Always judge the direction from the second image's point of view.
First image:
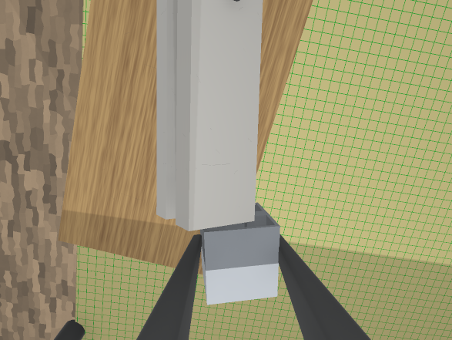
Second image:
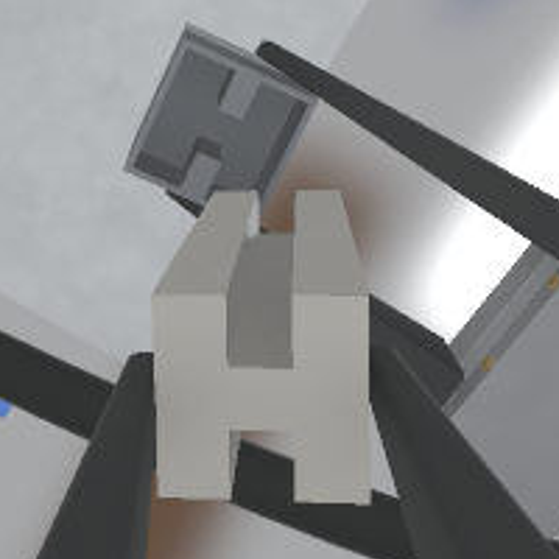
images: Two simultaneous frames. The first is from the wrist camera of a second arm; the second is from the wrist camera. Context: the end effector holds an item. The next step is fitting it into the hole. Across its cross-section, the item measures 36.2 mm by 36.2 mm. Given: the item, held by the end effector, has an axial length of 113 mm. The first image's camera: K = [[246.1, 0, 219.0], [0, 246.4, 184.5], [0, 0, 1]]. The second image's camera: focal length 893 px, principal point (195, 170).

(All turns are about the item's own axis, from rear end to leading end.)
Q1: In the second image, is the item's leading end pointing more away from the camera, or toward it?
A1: away
